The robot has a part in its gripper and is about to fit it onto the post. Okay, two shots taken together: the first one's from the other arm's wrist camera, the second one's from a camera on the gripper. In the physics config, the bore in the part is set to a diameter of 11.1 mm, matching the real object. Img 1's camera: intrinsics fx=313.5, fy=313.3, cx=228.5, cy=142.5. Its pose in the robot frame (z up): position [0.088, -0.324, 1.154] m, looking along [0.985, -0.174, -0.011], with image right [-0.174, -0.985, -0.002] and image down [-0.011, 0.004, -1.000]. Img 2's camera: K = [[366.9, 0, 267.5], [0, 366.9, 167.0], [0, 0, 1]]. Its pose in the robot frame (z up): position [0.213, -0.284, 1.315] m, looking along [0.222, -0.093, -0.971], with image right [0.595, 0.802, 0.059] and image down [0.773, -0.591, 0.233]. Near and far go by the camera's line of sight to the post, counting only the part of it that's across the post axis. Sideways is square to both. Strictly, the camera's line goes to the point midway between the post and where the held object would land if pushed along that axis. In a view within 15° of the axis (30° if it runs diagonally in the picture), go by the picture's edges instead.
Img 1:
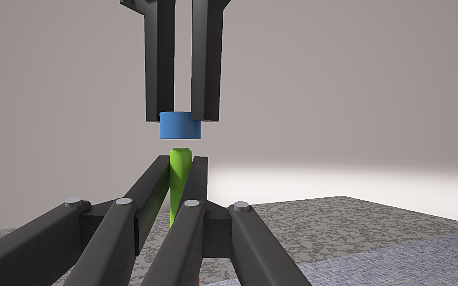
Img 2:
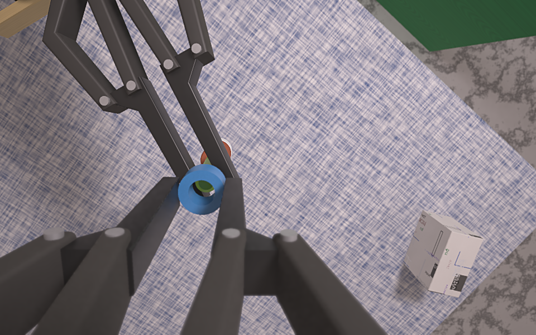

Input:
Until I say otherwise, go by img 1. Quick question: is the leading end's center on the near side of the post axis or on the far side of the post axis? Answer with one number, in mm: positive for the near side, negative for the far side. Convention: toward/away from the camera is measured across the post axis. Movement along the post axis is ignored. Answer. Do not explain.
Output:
0.1
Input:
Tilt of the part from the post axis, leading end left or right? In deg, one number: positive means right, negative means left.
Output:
0
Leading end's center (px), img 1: [180, 138]
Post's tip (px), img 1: [181, 148]
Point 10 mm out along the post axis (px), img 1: [181, 127]
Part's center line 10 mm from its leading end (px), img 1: [180, 117]
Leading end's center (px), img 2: [204, 185]
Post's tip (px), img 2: [206, 182]
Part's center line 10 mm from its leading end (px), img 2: [202, 191]
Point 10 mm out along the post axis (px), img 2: [203, 188]
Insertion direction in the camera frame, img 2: [-0.05, -0.23, 0.97]
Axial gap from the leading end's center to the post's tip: 4.4 mm
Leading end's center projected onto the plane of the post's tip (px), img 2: [206, 182]
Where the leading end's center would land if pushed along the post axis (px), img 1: [180, 148]
